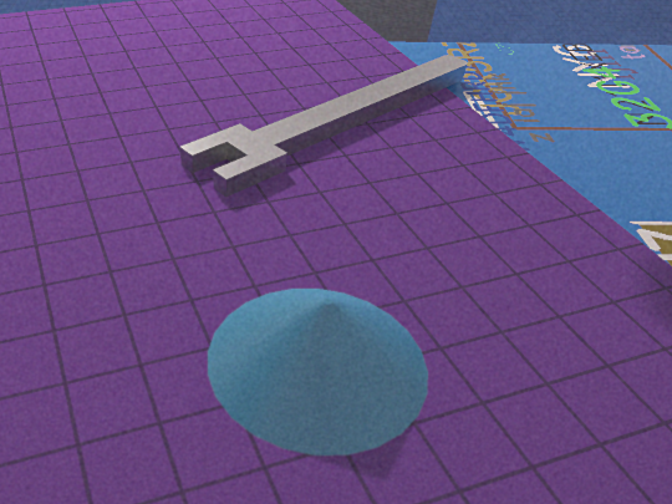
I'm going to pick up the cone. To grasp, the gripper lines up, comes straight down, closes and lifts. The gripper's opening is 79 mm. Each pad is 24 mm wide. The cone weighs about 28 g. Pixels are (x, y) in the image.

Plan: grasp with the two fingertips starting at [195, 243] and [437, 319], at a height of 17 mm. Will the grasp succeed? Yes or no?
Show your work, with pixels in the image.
Way in: clear.
The fingers overlap it by 6 mm from their tips.
They meet a corner or a slope.
That's too steep for friction to hold.
Answer: No
